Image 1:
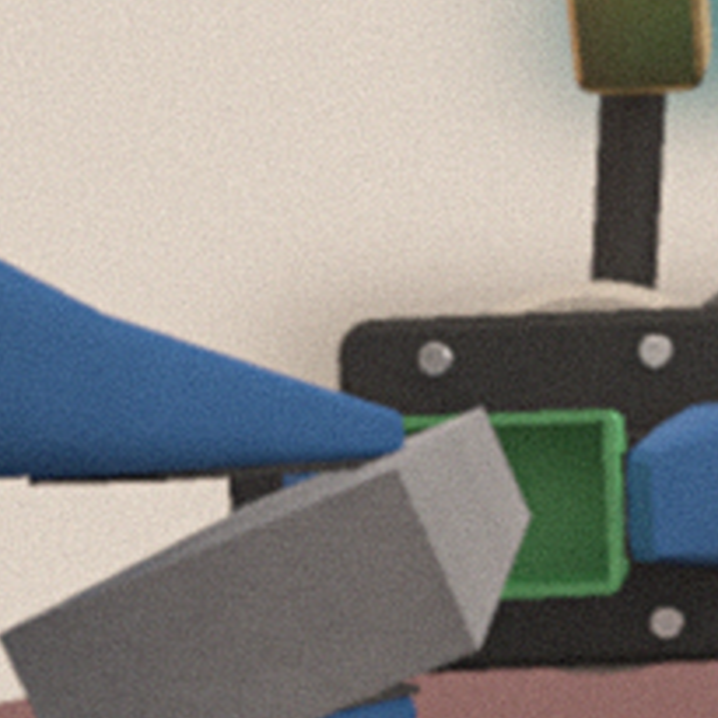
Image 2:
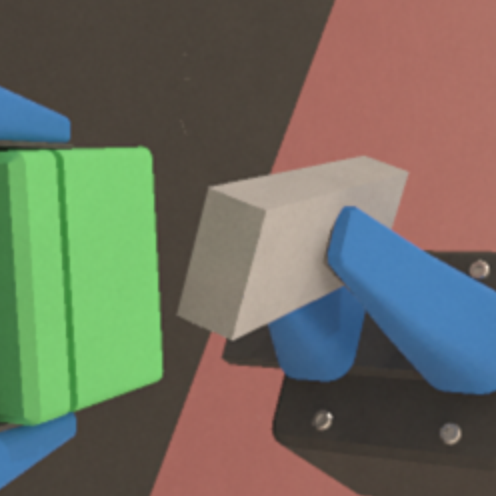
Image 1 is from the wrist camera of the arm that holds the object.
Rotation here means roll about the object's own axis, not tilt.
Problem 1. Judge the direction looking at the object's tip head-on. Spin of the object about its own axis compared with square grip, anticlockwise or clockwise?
Clockwise
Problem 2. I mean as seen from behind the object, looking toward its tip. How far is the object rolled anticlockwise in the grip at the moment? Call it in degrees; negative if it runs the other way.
21
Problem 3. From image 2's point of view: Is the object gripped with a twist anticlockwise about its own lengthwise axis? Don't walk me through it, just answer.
No
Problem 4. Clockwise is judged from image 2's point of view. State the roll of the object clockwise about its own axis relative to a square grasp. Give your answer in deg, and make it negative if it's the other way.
21
